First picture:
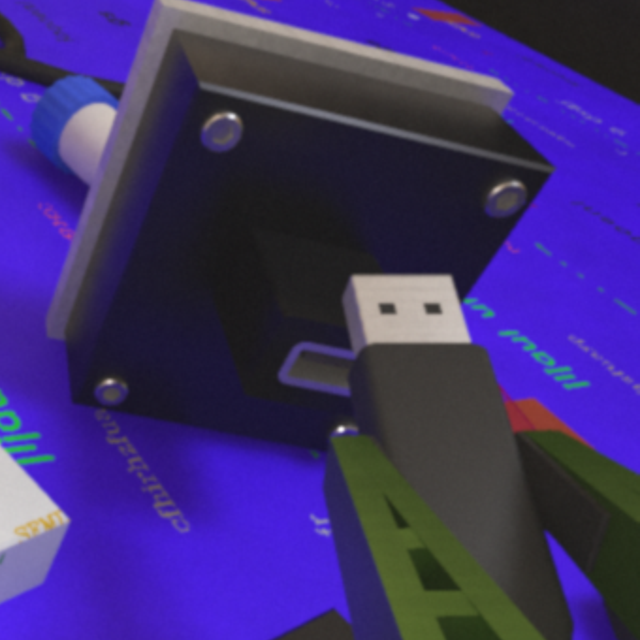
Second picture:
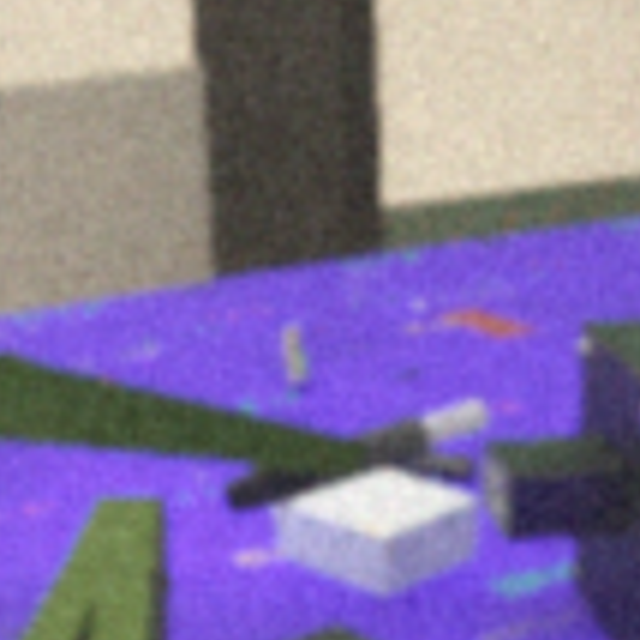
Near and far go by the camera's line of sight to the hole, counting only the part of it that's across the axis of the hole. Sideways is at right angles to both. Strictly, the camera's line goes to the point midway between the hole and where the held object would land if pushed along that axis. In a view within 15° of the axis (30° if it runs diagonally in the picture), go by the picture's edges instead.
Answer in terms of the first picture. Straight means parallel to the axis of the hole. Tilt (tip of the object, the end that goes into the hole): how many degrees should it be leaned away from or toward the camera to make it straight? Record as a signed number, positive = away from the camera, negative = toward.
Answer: 10.9°
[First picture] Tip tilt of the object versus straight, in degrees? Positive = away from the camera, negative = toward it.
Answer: -10.9°
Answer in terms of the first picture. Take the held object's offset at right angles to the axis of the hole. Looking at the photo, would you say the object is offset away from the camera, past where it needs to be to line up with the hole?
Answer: No
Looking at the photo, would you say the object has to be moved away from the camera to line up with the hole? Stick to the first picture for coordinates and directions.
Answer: Yes
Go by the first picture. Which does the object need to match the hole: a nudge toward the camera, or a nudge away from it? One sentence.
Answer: It needs a nudge away from the camera.
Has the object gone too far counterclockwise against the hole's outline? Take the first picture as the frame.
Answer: Yes
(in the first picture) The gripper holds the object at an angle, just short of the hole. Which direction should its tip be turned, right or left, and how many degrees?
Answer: Left, 11.2 degrees
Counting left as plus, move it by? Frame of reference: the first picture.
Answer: 11 mm
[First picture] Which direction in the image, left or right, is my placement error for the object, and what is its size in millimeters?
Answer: Right, 11 mm
